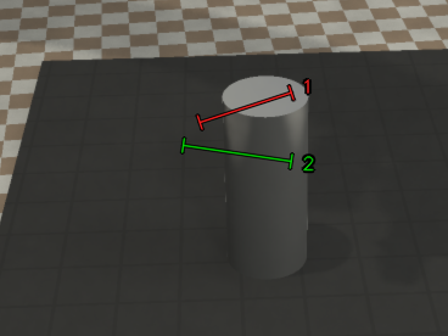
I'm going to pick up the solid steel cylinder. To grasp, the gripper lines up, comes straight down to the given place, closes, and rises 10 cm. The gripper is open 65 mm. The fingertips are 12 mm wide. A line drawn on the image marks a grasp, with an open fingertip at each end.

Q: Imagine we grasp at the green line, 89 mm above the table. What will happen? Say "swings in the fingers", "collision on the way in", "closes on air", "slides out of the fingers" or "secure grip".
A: slides out of the fingers
